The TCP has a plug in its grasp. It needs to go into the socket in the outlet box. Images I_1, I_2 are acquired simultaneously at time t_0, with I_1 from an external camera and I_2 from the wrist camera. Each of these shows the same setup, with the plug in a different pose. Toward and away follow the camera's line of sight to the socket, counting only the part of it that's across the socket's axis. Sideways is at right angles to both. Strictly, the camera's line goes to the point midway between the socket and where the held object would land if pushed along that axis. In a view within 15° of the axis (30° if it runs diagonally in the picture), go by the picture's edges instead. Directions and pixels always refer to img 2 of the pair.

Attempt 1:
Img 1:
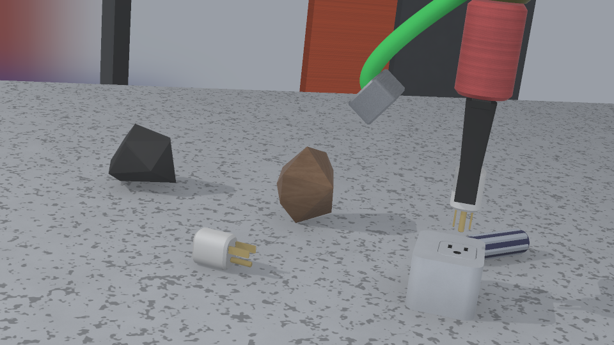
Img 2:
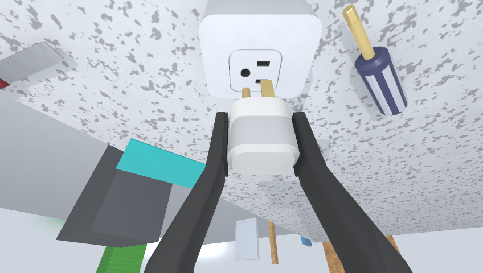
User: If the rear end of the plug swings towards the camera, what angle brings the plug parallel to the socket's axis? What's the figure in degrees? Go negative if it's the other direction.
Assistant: 0
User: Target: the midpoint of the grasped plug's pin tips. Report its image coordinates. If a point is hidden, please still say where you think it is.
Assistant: [256, 90]
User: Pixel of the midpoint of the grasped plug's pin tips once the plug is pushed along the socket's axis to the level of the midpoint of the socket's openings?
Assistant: [254, 73]
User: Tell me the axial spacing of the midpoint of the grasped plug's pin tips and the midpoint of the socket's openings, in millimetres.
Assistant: 18 mm

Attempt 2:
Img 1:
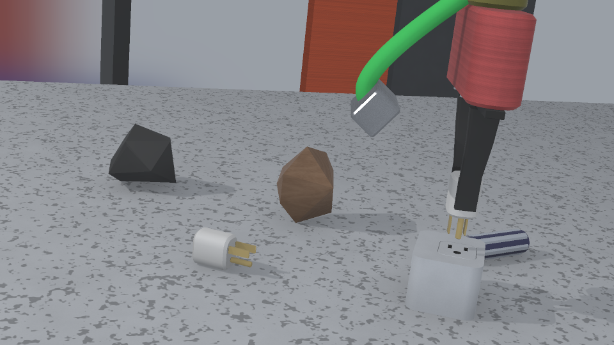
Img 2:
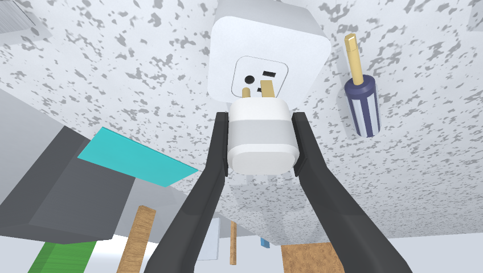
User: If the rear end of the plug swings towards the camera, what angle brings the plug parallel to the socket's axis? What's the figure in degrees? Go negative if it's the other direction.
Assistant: 0
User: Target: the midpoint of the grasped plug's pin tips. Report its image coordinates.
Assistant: [256, 90]
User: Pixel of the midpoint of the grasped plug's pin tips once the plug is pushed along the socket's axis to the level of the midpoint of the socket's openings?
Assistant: [254, 77]
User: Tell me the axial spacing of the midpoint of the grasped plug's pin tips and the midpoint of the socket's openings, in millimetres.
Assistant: 13 mm

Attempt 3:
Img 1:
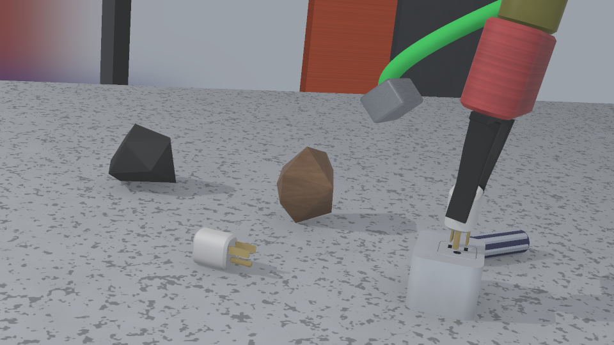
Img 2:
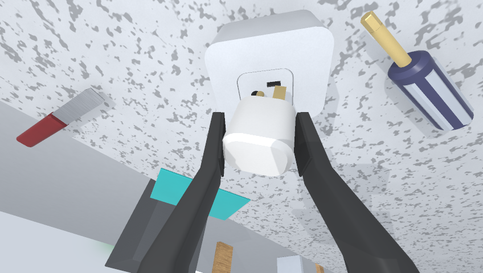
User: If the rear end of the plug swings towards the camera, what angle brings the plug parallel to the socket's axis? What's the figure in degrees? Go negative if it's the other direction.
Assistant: 0
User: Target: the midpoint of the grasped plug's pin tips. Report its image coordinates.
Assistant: [270, 95]
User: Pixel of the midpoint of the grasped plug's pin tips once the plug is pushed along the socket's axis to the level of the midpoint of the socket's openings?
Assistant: [270, 92]
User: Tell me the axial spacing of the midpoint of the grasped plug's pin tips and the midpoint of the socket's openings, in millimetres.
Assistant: 3 mm

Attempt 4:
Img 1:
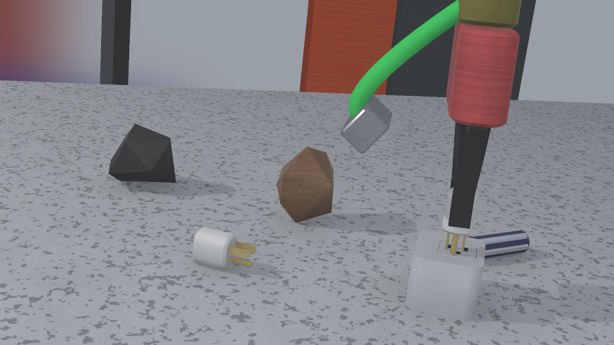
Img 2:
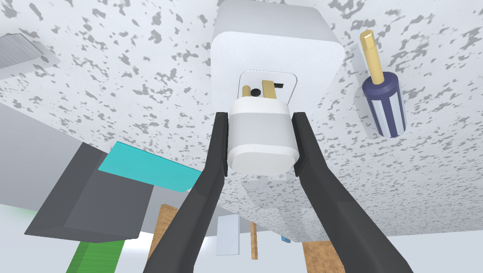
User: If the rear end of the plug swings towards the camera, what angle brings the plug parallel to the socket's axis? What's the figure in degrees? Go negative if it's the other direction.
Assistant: 0
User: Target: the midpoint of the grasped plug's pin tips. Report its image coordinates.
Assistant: [256, 89]
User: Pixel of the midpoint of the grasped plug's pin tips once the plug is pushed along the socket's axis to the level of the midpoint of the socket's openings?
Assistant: [256, 89]
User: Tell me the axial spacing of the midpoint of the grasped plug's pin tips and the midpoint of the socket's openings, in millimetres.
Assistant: 0 mm

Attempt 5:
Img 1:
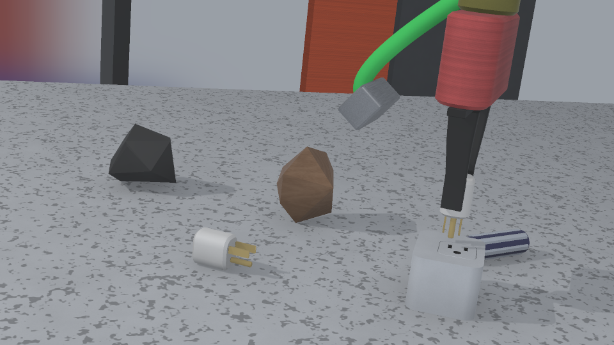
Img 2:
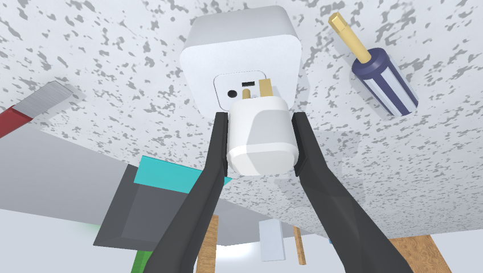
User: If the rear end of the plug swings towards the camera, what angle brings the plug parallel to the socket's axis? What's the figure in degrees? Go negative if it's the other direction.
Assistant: 0
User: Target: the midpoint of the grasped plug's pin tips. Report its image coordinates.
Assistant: [256, 90]
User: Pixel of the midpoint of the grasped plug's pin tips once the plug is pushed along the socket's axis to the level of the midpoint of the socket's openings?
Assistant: [255, 82]
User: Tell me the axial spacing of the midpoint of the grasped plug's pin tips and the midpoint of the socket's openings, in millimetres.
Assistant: 8 mm

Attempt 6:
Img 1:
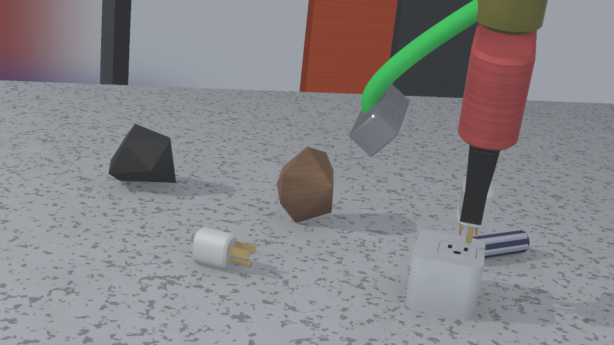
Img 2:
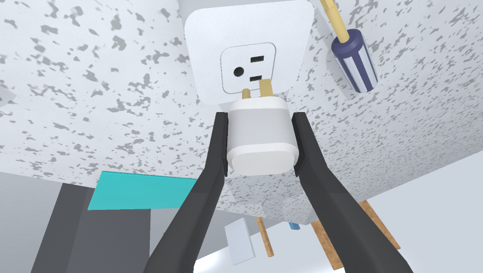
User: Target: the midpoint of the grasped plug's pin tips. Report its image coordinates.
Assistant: [256, 90]
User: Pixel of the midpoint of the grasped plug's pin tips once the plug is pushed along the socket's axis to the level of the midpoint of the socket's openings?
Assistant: [250, 79]
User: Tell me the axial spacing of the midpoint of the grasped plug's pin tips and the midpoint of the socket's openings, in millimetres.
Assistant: 11 mm
